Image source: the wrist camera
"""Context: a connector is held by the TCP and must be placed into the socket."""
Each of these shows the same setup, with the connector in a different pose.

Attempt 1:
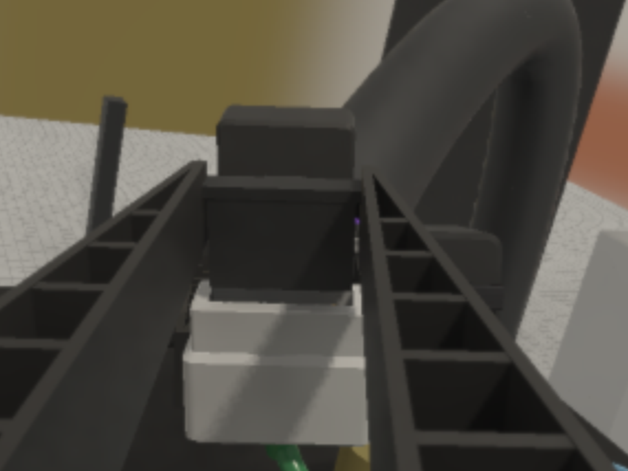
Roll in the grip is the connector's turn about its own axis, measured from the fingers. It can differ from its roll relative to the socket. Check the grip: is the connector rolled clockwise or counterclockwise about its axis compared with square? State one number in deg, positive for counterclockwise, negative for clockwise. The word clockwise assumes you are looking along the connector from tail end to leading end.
0
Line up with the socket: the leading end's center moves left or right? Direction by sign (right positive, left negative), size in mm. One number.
0.0
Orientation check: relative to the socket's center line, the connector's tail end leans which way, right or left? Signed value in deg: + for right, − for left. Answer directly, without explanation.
0
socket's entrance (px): (282, 295)
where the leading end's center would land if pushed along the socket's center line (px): (282, 295)

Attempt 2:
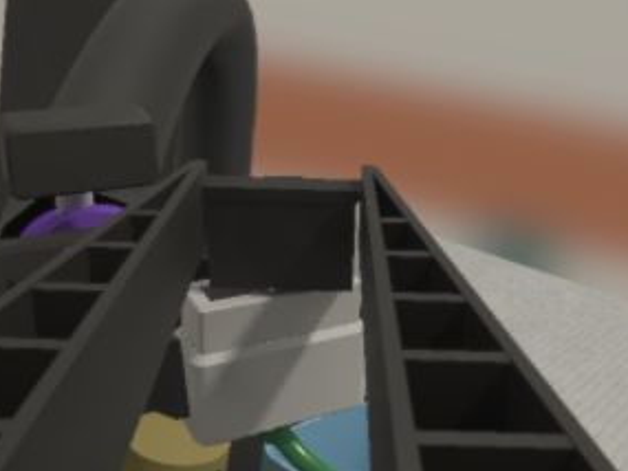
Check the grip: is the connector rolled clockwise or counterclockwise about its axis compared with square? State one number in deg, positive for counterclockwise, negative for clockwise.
0
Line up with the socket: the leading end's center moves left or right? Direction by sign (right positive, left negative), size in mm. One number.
-1.7
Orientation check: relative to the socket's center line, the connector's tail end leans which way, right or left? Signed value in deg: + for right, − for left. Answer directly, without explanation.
0
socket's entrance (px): (272, 281)
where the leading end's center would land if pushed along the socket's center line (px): (282, 289)

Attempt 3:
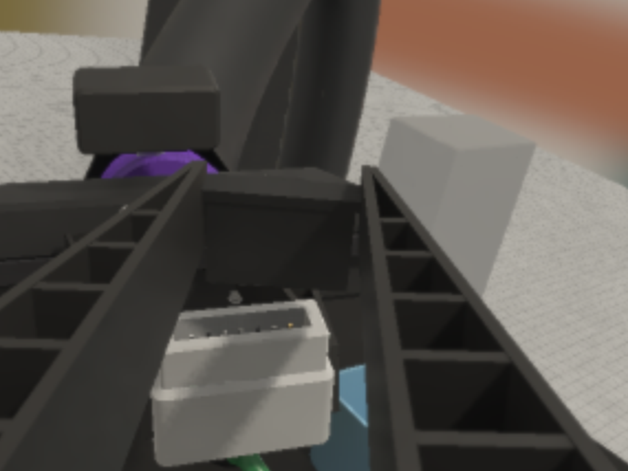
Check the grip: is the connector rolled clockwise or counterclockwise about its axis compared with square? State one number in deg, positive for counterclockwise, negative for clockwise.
0
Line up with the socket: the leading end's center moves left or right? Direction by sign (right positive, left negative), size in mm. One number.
-6.1
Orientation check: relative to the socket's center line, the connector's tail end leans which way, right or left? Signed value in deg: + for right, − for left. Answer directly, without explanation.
1
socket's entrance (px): (241, 323)
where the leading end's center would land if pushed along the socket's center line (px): (275, 326)

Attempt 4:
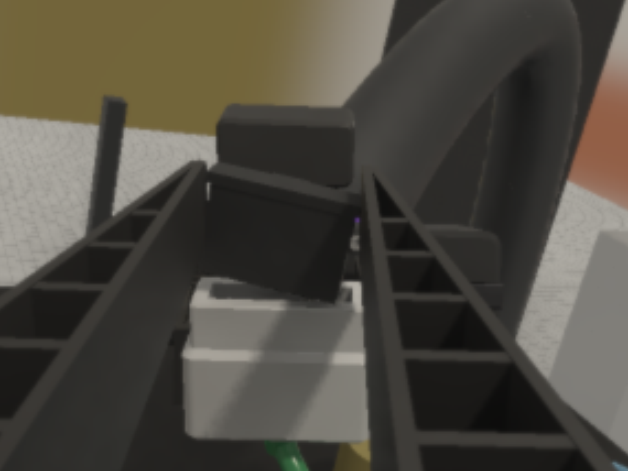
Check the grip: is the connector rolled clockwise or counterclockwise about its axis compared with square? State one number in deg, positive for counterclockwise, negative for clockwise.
-9
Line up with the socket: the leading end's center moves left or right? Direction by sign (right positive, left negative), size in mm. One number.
2.0
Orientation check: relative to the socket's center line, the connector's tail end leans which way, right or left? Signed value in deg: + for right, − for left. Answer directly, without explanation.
9
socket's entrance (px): (281, 292)
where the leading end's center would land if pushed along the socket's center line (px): (269, 294)
